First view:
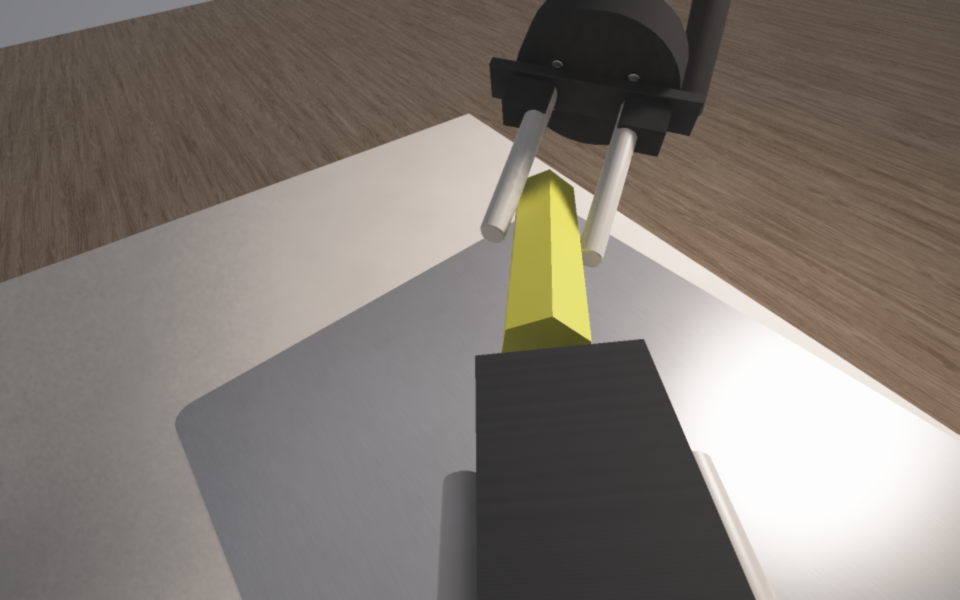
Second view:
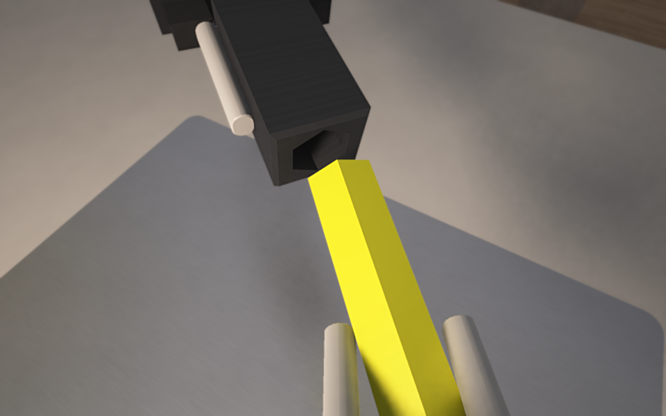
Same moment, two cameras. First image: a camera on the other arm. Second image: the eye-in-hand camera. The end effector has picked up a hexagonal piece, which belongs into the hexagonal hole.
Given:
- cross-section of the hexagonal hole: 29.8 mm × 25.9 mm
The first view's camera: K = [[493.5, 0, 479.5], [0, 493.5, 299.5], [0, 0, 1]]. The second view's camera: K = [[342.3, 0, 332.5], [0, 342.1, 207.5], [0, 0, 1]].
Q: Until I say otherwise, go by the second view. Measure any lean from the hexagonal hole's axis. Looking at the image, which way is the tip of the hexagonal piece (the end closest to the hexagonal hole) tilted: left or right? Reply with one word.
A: right

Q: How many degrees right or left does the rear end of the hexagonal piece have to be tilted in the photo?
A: 6.6° right.
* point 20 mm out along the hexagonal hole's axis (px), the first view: (549, 343)
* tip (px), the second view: (339, 177)
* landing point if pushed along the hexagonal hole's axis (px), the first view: (550, 390)

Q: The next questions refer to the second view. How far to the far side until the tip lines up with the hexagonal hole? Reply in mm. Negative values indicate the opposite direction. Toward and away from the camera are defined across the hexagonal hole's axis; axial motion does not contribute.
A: 0.0
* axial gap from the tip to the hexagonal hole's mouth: 15.0 mm
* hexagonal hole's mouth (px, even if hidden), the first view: (559, 391)
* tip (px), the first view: (544, 353)
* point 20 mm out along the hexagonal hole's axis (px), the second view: (339, 189)

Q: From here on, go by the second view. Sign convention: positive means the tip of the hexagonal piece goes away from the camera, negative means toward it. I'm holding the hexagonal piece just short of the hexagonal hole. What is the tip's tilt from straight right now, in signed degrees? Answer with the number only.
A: 1.9

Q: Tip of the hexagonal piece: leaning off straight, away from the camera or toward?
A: Away
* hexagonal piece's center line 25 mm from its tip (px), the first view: (544, 304)

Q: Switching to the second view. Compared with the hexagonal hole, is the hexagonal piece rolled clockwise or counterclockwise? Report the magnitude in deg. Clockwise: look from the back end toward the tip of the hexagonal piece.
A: 12.1° counterclockwise

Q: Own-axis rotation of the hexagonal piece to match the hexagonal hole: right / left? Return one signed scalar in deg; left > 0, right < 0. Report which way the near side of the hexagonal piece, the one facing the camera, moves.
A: -12.1
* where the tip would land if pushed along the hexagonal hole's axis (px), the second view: (325, 149)
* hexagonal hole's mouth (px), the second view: (320, 151)
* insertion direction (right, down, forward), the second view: [-0.39, -0.84, 0.36]

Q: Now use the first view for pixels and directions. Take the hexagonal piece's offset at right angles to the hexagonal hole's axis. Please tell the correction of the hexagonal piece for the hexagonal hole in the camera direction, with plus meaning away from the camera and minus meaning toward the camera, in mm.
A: +1.0 mm

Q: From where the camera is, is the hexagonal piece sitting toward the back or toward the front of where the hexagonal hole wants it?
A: front
